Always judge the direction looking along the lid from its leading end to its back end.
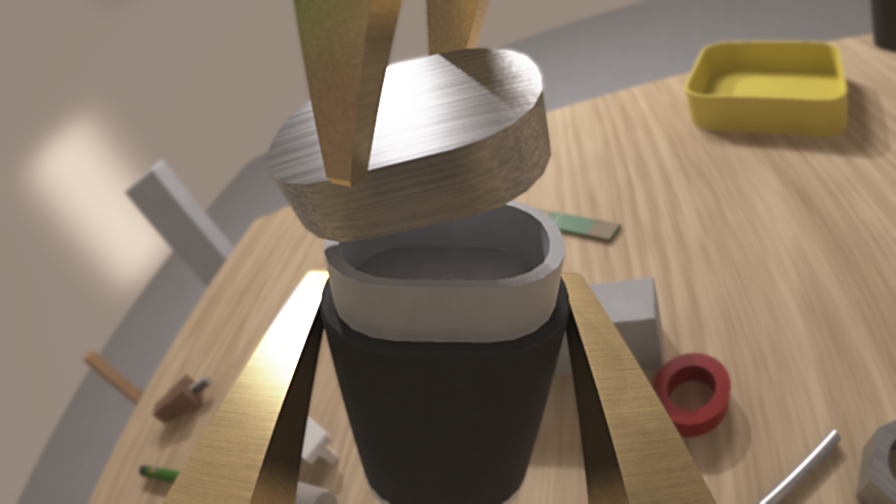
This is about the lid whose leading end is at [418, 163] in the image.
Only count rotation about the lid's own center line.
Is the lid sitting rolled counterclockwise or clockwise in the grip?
Clockwise
